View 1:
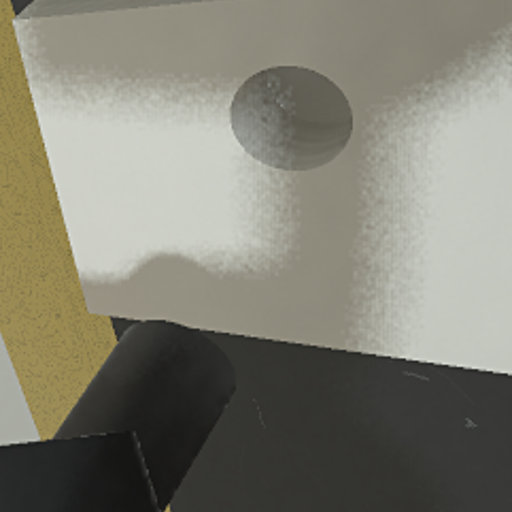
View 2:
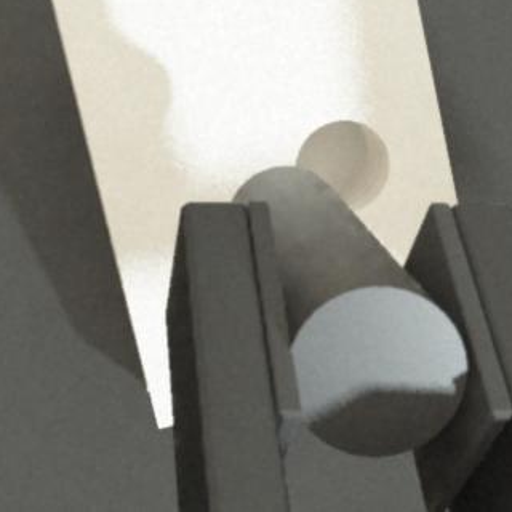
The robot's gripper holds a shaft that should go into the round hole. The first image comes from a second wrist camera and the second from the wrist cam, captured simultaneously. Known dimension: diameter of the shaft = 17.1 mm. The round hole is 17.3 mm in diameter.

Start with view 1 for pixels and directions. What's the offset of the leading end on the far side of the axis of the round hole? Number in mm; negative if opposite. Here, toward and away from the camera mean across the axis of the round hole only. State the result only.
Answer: 17.3

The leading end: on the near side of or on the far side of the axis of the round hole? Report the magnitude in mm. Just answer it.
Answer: 17.3 mm to the far side

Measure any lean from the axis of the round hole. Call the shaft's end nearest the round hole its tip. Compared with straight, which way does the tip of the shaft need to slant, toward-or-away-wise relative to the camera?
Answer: Away from the camera
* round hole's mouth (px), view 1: [289, 120]
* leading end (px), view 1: [176, 364]
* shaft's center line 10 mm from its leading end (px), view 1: [145, 413]
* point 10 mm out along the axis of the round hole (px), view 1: [262, 156]
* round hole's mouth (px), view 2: [342, 166]
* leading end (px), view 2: [284, 222]
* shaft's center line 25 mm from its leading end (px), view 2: [317, 276]
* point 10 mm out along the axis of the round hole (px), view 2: [358, 179]
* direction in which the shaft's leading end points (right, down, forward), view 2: [0.02, -0.13, 0.99]
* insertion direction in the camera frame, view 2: [-0.04, -0.13, 0.99]
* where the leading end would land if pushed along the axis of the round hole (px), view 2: [241, 169]
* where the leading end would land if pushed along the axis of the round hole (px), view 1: [272, 220]
